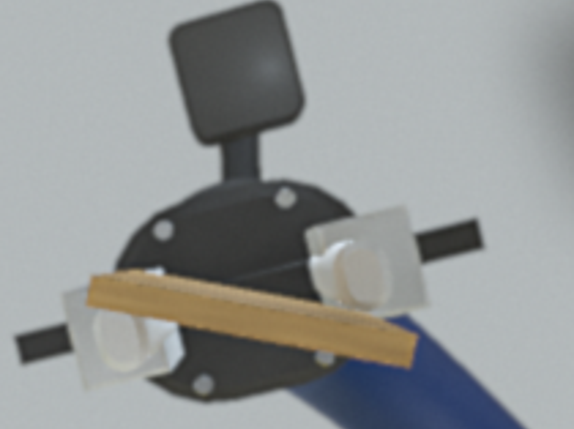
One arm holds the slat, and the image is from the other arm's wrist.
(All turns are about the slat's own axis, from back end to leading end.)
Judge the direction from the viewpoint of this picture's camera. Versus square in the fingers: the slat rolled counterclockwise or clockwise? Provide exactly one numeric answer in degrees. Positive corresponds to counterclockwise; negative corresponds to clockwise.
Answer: -25
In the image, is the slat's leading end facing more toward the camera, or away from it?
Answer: Toward
